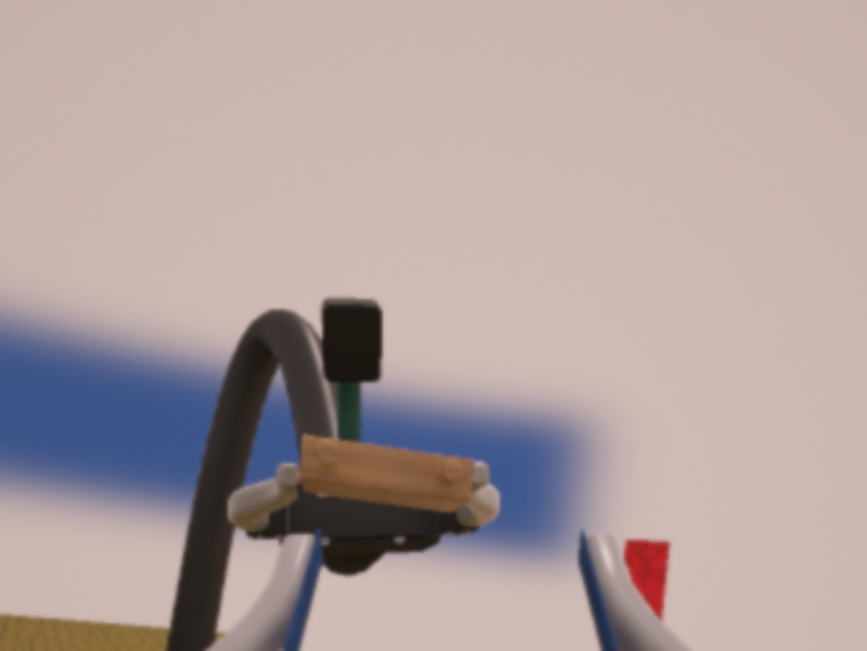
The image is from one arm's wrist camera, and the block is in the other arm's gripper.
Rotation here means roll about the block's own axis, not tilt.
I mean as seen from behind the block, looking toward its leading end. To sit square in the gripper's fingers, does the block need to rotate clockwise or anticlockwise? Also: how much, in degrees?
Clockwise, 9°
